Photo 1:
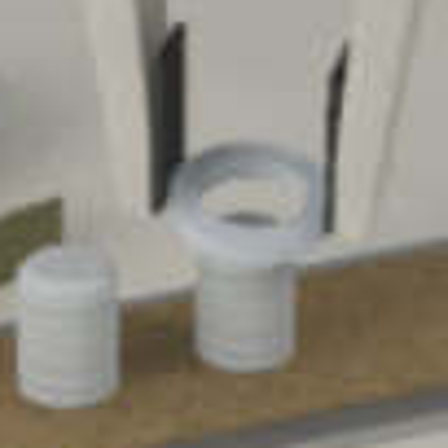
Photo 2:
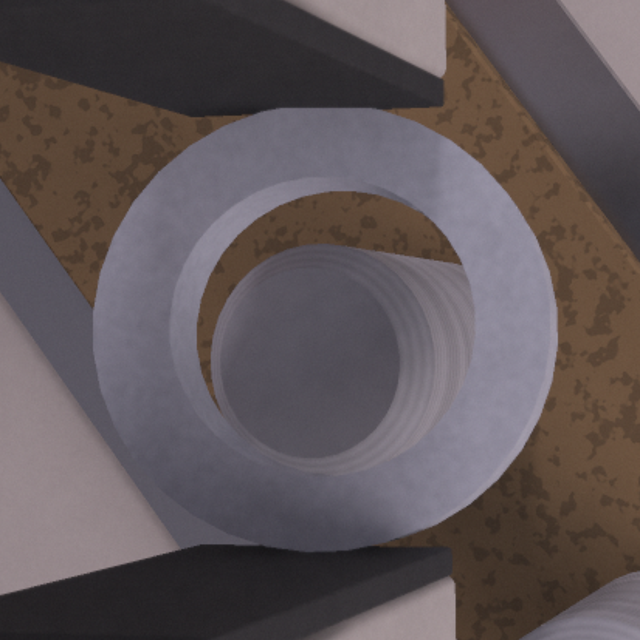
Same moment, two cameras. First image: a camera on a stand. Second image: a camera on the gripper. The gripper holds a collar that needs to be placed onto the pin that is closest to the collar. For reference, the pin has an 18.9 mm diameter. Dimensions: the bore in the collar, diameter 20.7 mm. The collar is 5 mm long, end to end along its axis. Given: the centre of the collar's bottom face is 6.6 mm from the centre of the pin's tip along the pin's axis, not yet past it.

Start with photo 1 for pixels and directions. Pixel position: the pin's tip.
(246, 229)
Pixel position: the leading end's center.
(251, 213)
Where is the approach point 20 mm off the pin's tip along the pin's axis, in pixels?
(247, 134)
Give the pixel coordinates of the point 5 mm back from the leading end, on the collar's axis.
(252, 192)
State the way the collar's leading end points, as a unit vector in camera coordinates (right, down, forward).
[-0.04, 0.83, 0.56]
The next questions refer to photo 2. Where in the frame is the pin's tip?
(309, 363)
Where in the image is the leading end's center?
(342, 332)
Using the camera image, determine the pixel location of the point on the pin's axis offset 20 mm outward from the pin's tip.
(159, 366)
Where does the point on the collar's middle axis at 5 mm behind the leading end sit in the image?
(323, 325)
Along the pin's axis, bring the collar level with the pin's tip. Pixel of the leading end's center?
(381, 333)
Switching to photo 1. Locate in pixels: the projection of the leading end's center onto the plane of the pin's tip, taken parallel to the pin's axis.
(250, 244)
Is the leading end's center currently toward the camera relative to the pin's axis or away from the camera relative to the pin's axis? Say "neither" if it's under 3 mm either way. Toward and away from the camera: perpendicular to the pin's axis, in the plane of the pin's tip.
Toward
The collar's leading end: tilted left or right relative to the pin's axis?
Left
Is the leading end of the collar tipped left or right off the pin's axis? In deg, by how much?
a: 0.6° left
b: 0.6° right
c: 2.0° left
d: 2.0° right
c
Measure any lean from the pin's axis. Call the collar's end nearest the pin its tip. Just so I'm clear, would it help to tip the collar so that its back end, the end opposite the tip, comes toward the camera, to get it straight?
No
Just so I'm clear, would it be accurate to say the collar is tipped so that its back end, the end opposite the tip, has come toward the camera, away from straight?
Yes
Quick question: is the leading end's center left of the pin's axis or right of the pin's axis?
Right
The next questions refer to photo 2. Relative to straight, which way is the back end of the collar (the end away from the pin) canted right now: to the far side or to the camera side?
Camera side
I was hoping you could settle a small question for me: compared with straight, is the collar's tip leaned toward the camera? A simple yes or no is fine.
No
